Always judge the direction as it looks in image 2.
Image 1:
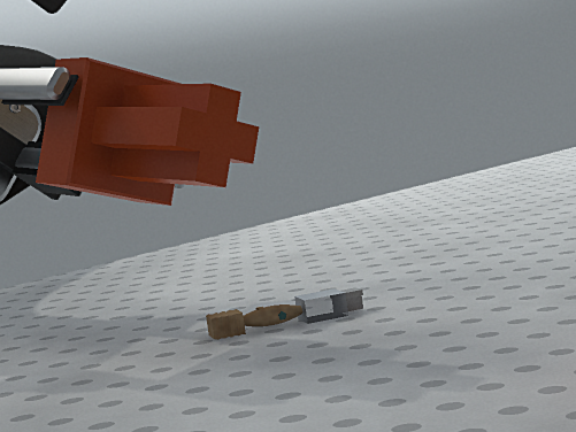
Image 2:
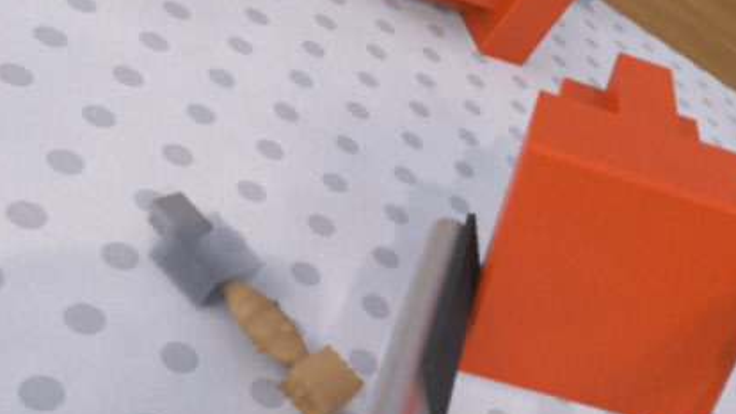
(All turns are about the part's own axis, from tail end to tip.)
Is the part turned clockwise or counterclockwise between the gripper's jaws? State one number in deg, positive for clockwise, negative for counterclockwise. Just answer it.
20
